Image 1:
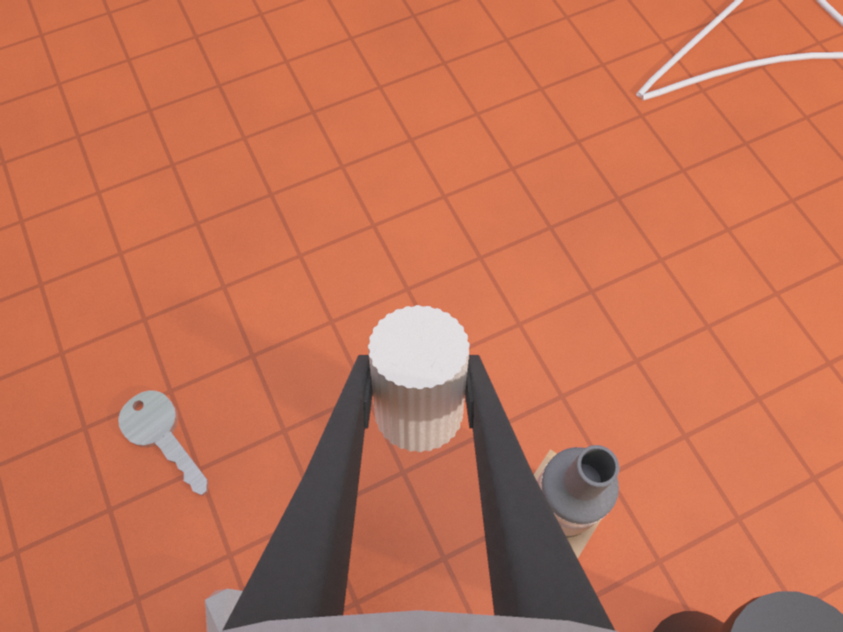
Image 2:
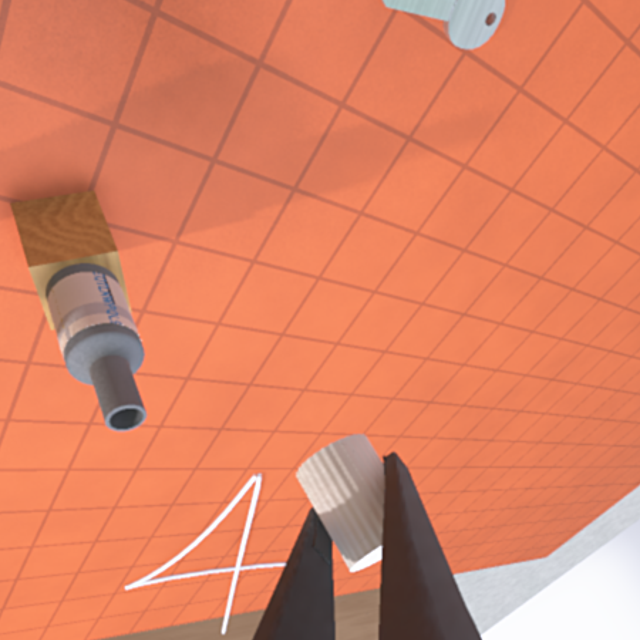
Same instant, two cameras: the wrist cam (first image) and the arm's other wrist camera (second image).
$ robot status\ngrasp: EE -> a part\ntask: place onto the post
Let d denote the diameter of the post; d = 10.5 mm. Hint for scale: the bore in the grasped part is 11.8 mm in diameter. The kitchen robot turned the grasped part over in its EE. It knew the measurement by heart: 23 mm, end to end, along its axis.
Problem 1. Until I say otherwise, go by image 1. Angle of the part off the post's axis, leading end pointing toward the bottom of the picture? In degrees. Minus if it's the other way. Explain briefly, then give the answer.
Leading end at (418,412)
20 mm back along its center line: (418,354)
If it were straight, that would be at (418,376)
The difference has a component of 23.1 px toward the top of the picture
At about 5.48 px/mm, that's 23.1 / 5.48 = 4.2 mm
Its tail end leans asin(4.2 / 20) = 12° that way, so its leading end points toward the bottom of the picture
Answer: 12
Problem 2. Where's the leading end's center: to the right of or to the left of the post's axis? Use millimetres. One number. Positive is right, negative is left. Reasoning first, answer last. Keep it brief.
Leading end at (418,412), post at (598,465)
Gap along the axis ≈ 44.3 mm
Pushed straight on, it lands at (419,465)
Its miss has a component of 179.3 px left
Scale that way ≈ 4.03 px/mm
Offset = 179.3 / 4.03 = 44.5 mm
Answer: -44.5
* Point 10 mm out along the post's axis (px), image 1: (607,455)
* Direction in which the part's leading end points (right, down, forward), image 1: [0.00, 0.60, 0.80]
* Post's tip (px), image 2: (126,419)
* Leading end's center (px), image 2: (331,456)
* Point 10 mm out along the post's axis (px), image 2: (136,449)
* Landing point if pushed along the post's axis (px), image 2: (258,315)
